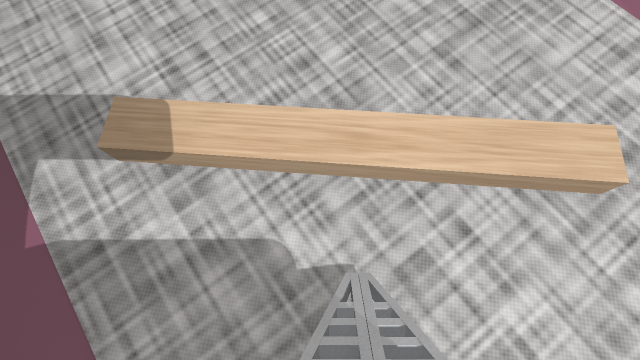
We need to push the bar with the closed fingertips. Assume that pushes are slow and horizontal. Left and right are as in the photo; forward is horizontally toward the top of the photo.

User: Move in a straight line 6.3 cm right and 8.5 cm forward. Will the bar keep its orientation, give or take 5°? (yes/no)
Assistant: no

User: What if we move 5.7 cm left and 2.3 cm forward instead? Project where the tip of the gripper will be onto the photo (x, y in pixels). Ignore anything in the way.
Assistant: (210, 217)

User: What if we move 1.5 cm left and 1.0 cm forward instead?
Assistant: (316, 250)
